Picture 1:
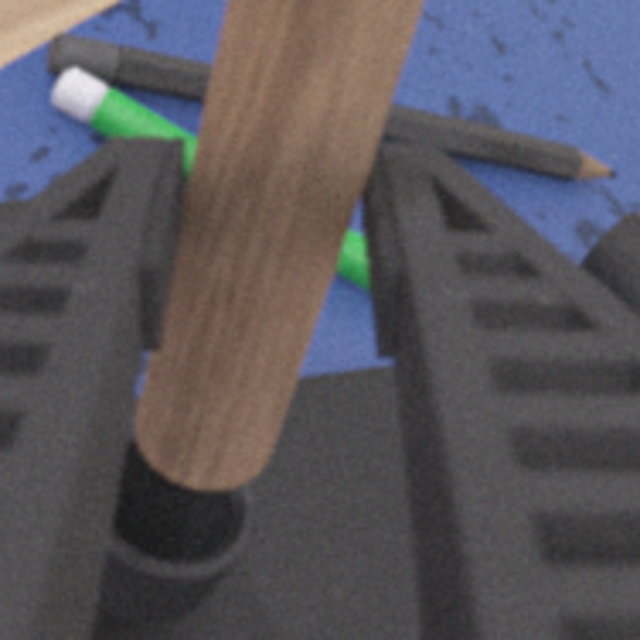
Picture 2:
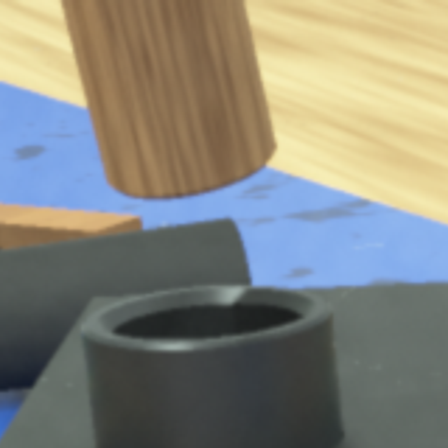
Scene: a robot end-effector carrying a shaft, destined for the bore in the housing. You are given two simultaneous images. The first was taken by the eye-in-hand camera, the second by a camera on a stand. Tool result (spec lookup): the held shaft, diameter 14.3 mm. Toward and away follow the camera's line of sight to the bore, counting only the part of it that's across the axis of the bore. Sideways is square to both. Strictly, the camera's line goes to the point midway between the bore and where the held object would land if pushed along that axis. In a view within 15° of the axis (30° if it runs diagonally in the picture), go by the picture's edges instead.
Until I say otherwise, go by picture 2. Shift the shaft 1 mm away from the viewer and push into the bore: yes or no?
No. Swing the shaft's top 7° to the right and 8° away from the viewer, pivoting on its tip. Then make that move, and slide it straight in.
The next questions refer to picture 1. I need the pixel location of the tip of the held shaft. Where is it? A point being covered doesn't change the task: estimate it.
(203, 436)
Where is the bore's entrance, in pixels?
(169, 492)
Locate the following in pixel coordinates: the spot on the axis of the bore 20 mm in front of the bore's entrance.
(236, 389)
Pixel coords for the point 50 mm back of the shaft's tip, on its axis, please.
(314, 37)
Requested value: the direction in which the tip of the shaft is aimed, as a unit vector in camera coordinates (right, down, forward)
[-0.13, 0.69, 0.71]
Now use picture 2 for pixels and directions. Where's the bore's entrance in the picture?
(206, 313)
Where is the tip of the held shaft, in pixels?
(193, 169)
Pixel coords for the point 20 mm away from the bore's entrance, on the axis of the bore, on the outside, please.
(180, 71)
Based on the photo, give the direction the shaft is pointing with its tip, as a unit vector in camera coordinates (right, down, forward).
[0.15, 0.82, 0.55]
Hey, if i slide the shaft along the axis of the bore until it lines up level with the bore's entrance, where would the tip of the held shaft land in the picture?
(208, 315)
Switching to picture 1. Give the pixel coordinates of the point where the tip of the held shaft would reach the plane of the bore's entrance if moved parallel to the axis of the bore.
(164, 496)
